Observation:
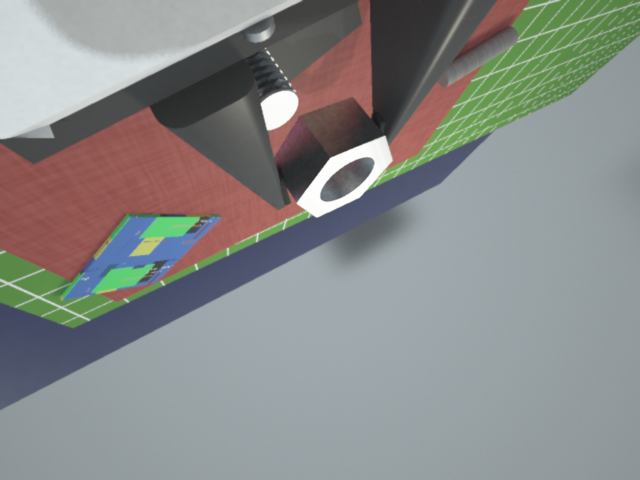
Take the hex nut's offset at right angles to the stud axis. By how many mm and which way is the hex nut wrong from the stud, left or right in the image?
6.4 mm right
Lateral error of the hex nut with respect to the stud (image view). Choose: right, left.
Right
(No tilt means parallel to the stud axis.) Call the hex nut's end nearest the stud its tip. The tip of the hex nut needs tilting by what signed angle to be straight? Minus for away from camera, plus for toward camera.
+5°
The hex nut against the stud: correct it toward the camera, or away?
away
